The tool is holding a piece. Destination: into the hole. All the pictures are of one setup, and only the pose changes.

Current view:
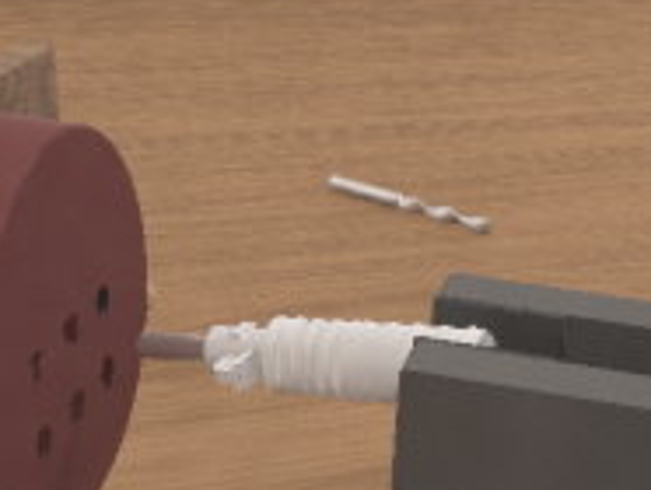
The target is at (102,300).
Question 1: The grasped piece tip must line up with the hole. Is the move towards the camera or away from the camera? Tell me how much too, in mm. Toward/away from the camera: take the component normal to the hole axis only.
Away, 3.1 mm

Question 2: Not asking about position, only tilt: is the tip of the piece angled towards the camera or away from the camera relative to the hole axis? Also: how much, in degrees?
Away, 15 deg

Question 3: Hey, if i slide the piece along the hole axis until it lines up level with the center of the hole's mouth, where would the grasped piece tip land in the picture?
(91,336)

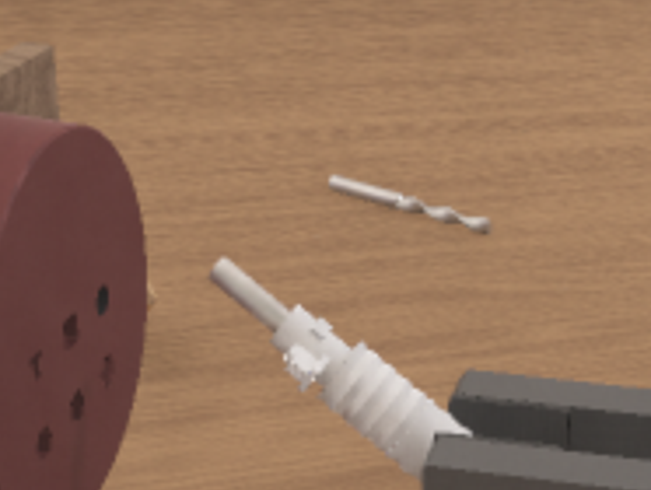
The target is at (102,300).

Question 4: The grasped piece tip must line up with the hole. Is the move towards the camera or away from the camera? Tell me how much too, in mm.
Away, 2.4 mm

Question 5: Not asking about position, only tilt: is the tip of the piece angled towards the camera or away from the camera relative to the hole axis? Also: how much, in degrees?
Towards, 11 deg

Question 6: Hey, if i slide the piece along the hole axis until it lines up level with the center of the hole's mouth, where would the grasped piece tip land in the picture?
(102,248)

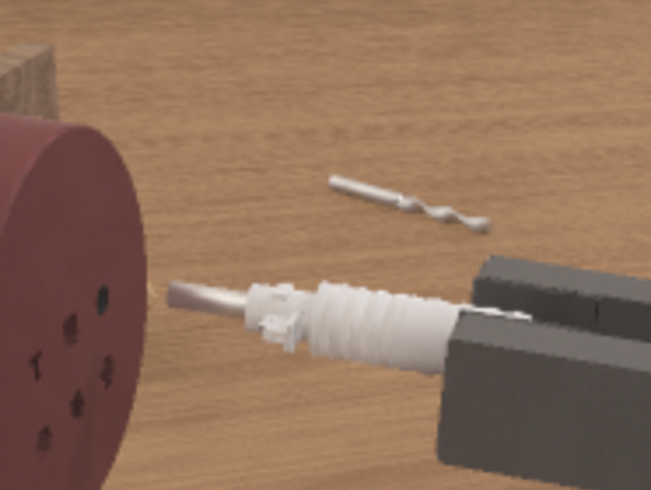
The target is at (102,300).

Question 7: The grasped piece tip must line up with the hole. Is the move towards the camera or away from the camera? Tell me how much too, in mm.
Towards, 0.9 mm

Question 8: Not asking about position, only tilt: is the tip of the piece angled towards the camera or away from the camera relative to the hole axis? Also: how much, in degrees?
0 deg

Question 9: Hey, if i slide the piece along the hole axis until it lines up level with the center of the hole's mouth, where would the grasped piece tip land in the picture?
(106,283)

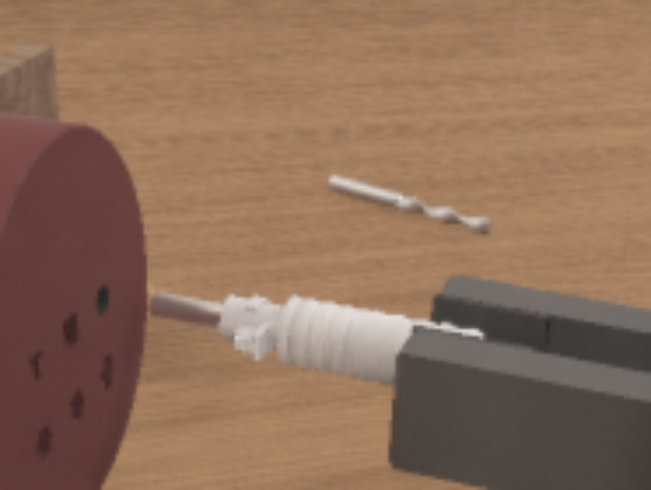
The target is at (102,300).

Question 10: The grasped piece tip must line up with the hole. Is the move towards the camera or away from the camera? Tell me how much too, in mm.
Towards, 17.0 mm

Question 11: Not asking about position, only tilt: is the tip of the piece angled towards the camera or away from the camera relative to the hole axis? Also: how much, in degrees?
Away, 3 deg

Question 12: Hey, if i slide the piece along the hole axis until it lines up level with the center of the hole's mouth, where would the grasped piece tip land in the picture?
(137,301)

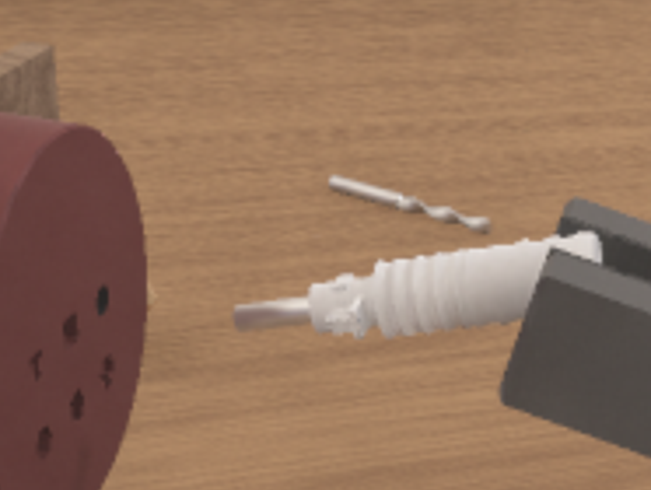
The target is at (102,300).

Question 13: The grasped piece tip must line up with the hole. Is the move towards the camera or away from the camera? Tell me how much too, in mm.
Towards, 1.4 mm

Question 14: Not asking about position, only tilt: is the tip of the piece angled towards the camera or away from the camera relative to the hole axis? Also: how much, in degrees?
Away, 7 deg

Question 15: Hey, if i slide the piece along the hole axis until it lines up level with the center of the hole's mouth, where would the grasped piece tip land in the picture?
(106,297)

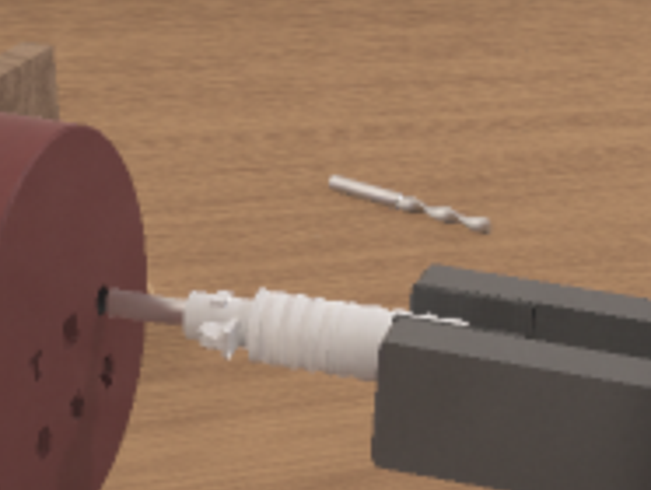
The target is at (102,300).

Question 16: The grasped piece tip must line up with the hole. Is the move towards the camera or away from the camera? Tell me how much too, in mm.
Towards, 0.1 mm

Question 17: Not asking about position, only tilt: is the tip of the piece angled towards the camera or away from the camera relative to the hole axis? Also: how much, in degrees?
0 deg

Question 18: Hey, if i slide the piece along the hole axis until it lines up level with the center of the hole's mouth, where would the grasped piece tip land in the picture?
(102,300)

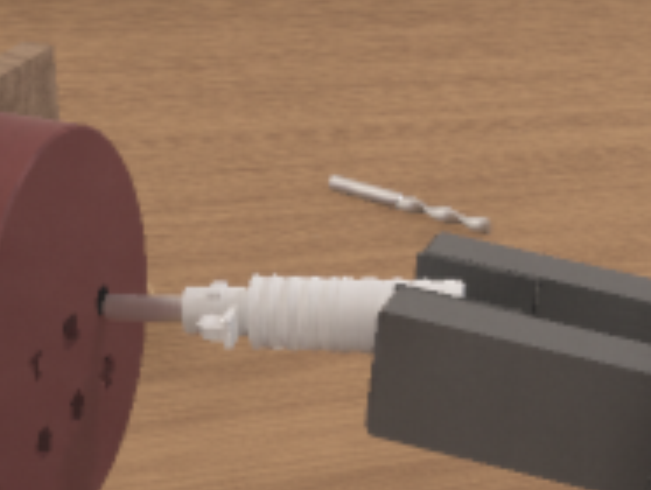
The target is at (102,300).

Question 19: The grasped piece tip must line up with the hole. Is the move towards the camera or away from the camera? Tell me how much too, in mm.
Towards, 0.6 mm

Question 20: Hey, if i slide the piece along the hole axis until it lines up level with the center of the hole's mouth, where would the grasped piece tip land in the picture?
(103,306)

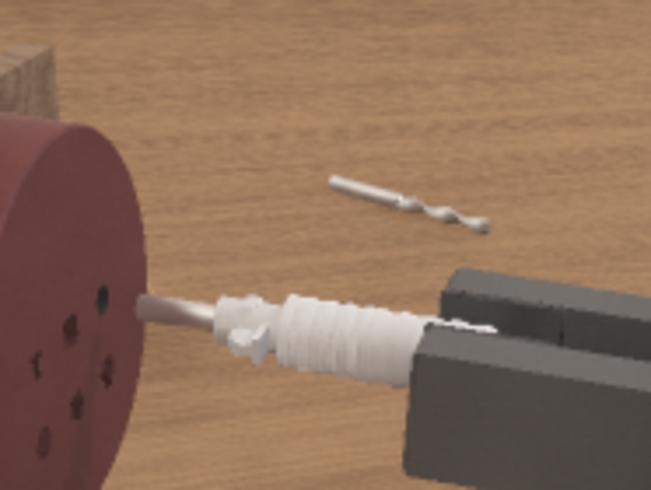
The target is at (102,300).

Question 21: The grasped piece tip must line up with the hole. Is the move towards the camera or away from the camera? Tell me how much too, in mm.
0.0 mm

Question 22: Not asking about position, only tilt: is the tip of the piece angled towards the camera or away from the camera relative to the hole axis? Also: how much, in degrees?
0 deg

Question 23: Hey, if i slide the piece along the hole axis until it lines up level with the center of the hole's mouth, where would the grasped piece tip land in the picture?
(102,300)
